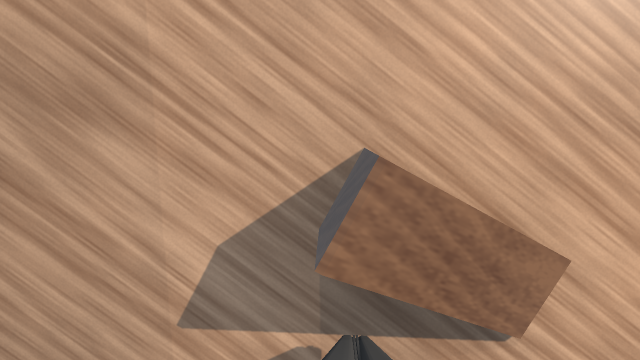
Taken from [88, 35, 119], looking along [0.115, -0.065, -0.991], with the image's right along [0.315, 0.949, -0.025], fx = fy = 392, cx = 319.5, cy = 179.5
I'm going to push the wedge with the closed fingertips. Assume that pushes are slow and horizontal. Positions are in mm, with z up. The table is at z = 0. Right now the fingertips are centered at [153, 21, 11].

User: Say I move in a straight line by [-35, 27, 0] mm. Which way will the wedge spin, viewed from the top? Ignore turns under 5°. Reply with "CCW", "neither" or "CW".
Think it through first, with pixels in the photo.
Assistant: The push goes from [354, 352] to [408, 215].
In the photo, it goes mostly up.
The center of mass is at [423, 239].
The push's line passes left of the center of mass.
Pushing up, left of the center of mass, turns it clockwise.
Answer: CW
